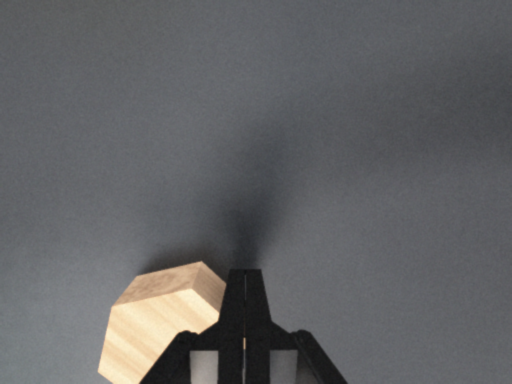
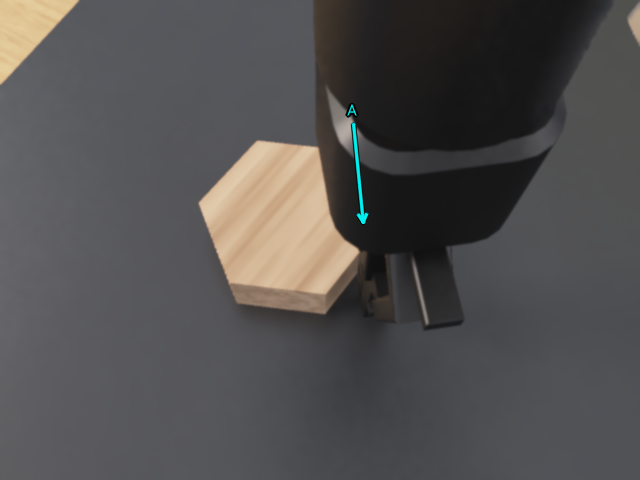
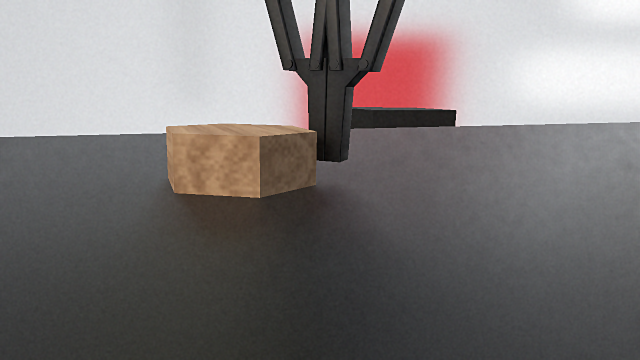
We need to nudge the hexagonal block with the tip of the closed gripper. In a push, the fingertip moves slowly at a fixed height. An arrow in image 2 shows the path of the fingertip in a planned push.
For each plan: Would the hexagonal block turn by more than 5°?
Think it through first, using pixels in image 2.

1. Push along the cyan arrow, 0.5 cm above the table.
Center of mass: [290, 226]
Path: [353, 124] to [363, 222]
Looking along the push, its line passes 3.3 cm left of the center of mass.
Pushing on the left turns it clockwise.
Answer: Yes
